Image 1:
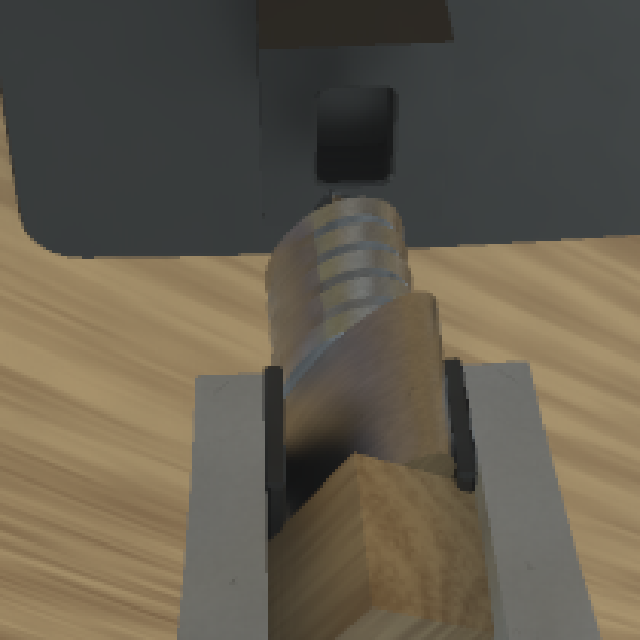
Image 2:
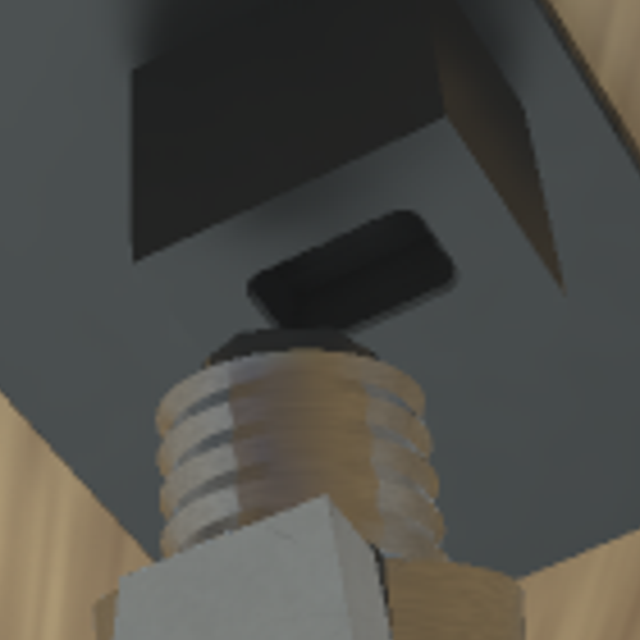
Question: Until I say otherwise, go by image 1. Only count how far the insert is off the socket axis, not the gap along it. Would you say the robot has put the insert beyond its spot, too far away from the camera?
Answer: Yes

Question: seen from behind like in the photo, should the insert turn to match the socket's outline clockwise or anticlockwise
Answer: anticlockwise

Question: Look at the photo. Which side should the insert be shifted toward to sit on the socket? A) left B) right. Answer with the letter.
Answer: B

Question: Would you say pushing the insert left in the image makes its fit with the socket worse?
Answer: Yes

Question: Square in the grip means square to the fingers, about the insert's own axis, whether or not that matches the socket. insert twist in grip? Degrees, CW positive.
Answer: +30°

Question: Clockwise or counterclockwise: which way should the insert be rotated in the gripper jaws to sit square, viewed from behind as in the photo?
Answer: Counterclockwise

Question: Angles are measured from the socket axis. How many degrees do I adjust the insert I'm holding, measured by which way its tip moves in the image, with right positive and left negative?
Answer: 2°

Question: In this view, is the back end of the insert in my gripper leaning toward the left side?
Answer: No
